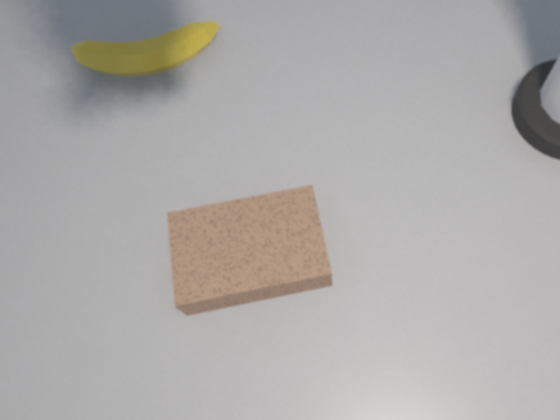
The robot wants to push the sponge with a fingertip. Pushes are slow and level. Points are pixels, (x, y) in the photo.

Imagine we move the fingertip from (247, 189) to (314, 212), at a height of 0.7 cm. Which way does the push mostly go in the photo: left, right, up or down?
right

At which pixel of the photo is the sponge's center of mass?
(250, 249)

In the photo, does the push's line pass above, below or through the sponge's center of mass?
Above it

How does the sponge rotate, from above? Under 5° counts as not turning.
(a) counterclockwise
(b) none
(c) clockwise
c
